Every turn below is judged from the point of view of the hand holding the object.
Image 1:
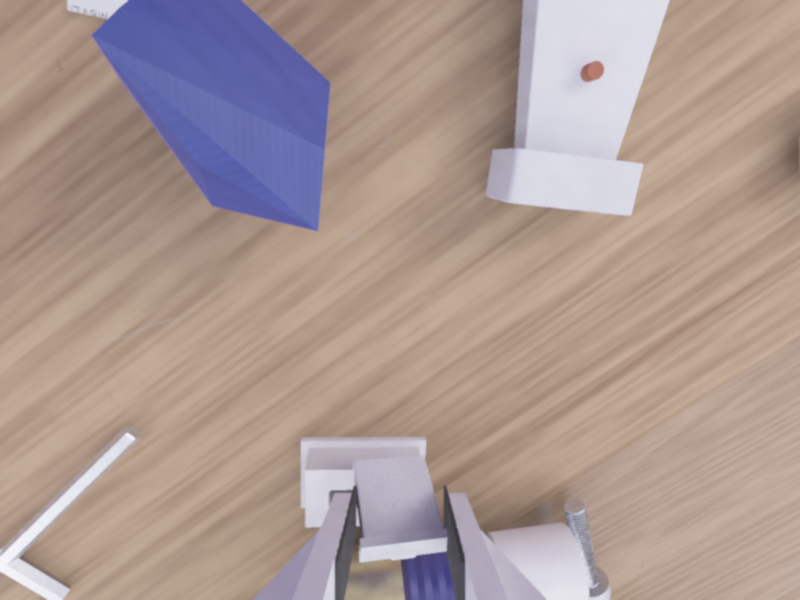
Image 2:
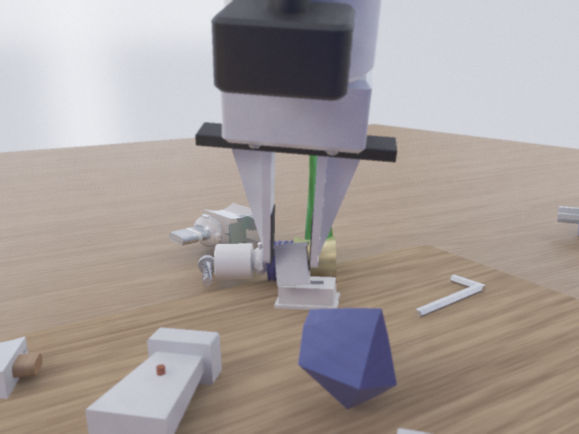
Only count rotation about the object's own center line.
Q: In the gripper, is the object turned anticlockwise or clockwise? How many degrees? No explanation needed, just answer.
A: Clockwise, 6°

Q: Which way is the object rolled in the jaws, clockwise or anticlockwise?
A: Clockwise
